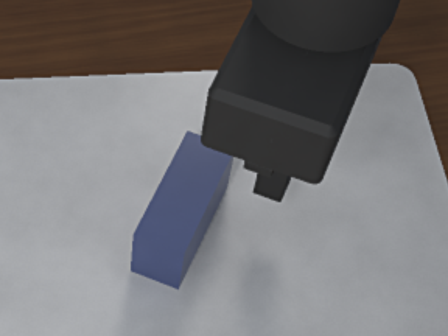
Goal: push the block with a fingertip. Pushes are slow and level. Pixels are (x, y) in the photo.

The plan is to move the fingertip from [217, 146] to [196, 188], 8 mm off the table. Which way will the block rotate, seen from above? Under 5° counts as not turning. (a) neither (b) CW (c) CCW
a
